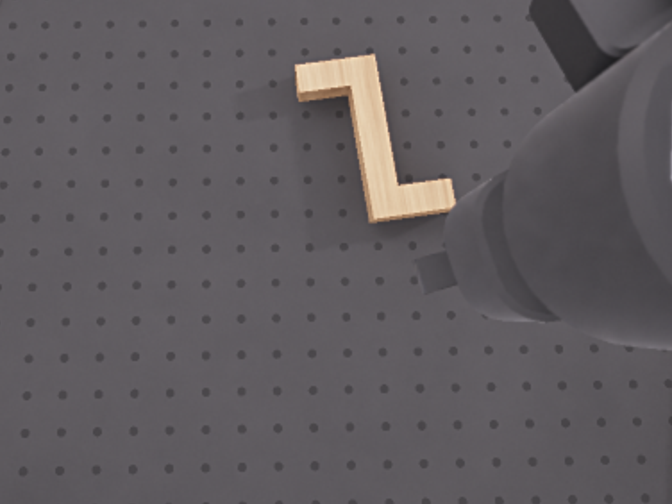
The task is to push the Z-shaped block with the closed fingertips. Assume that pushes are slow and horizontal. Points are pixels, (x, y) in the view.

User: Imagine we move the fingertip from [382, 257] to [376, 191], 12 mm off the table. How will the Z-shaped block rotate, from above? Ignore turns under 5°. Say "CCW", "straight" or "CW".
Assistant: straight
